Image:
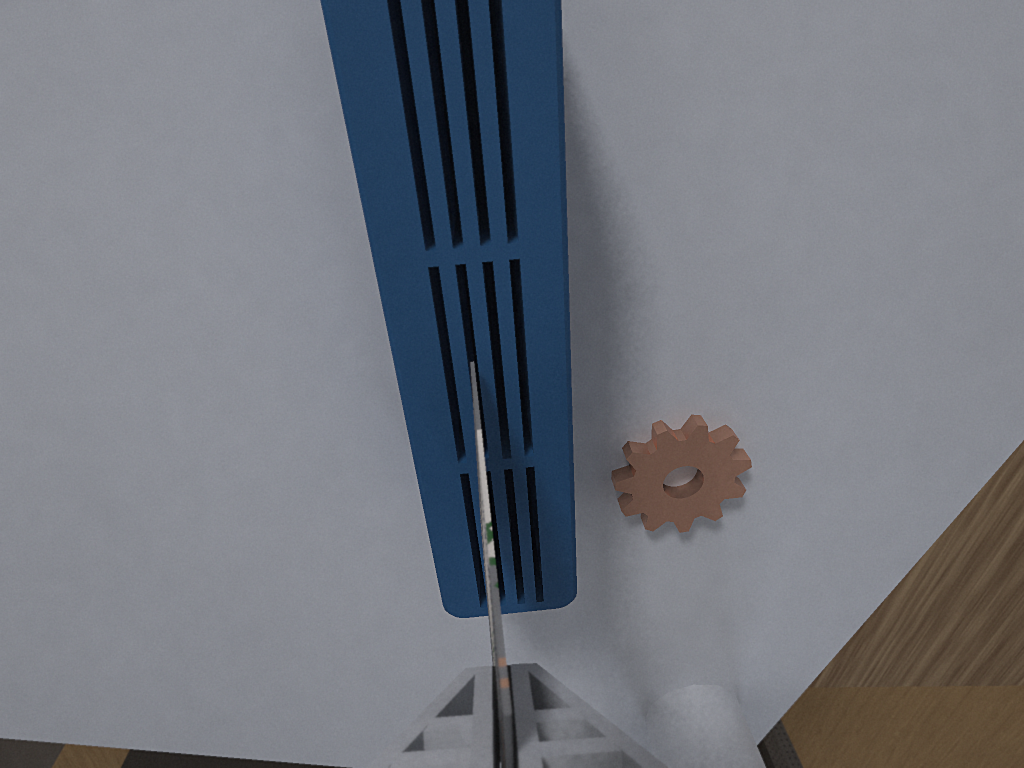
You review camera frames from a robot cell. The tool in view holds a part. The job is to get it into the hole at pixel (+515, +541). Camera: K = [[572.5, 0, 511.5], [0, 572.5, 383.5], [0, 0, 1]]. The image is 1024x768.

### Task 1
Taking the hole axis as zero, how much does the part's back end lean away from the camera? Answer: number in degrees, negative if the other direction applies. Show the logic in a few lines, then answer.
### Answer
If it were straight, the part would be seen about 37° from end-on
It's seen about 36° from end-on
Its back end leans 37 - 36 = 1° nearer to the camera, so its leading end points further from the camera
Answer: -1

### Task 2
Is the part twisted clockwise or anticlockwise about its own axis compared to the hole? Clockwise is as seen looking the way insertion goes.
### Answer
clockwise

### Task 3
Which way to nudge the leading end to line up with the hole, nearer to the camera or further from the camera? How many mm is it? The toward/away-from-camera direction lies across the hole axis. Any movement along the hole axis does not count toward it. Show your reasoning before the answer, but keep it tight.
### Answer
Leading end at (477, 452), hole at (515, 541)
Gap along the axis ≈ 2.8 mm
Pushed straight in, it lands at (477, 445)
Its miss has a component of 98.0 px nearer to the camera
Scale that way ≈ 2.7 px/mm
Offset = 98.0 / 2.7 = 36.3 mm
Answer: further, 36.3 mm

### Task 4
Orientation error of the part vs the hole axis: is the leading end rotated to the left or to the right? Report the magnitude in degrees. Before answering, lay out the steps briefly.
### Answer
Leading end at (477, 452)
50 mm back along its center line: (492, 609)
If it were straight, that would be at (480, 611)
The difference has a component of 11.5 px to the right
At about 5.31 px/mm, that's 11.5 / 5.31 = 2.2 mm
Its back end leans asin(2.2 / 50) = 3° that way, so its leading end points to the left
Answer: left, 3°

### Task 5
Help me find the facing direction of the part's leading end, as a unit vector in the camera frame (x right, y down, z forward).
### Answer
[-0.11, -0.49, 0.87]

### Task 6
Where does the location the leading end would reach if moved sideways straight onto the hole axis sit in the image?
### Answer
(515, 548)
